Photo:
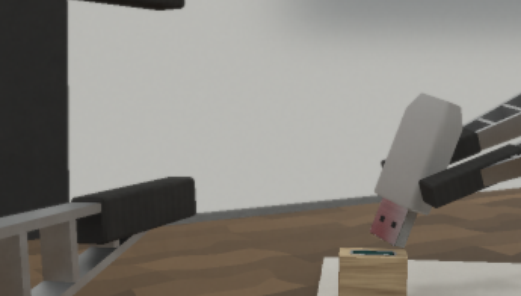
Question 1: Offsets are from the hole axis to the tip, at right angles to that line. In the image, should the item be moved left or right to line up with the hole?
Left
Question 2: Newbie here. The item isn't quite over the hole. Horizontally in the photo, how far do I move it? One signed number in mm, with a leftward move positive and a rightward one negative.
+3.9 mm
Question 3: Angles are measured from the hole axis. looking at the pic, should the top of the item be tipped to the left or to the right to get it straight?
left
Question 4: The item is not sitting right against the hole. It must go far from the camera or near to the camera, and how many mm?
Near to the camera, by 4.6 mm.
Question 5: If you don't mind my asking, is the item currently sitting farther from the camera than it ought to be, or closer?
farther
